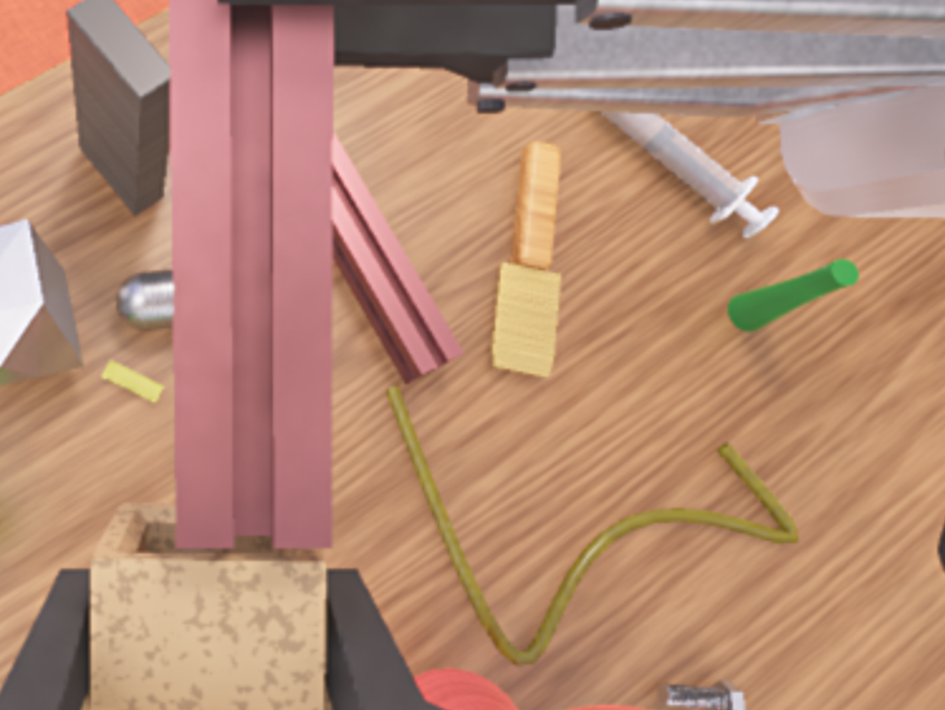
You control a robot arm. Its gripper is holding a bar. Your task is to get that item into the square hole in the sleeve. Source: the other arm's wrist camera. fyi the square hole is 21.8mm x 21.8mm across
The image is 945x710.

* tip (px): (251, 527)
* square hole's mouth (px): (210, 528)
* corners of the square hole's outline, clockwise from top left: (146, 510), (277, 512), (286, 550), (131, 548)
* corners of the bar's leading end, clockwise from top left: (184, 510), (316, 510), (331, 548), (175, 548)
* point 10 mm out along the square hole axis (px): (210, 464)
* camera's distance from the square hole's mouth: 13.2 cm
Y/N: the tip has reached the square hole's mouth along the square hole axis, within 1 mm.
no
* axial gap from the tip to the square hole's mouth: 3.2 mm
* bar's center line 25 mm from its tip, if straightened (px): (253, 349)
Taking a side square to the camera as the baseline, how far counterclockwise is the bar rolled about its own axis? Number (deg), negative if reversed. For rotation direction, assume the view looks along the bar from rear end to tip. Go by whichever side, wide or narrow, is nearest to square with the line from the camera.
1.3
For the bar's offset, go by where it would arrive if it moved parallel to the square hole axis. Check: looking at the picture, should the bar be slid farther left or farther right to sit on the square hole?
Farther left
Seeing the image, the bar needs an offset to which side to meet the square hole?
The left
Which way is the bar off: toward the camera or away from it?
Toward the camera, 10.6 mm.
